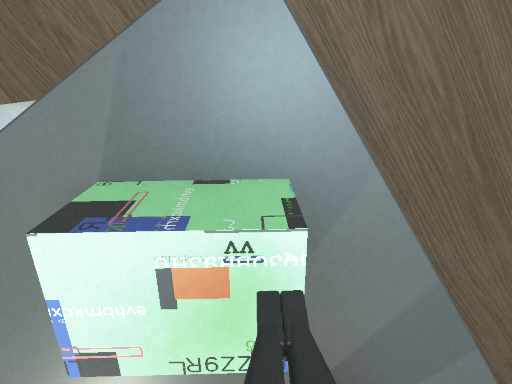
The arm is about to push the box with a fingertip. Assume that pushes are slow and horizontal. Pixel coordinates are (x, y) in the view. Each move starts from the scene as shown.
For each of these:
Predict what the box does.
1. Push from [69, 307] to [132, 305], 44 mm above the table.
It slides, and turns counterclockwise by about 15° (seen from above).
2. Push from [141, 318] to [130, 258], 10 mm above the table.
It slides, and turns clockwise by about 20° (seen from above).
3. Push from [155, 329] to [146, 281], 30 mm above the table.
It slides, and turns clockwise by about 15° (seen from above).
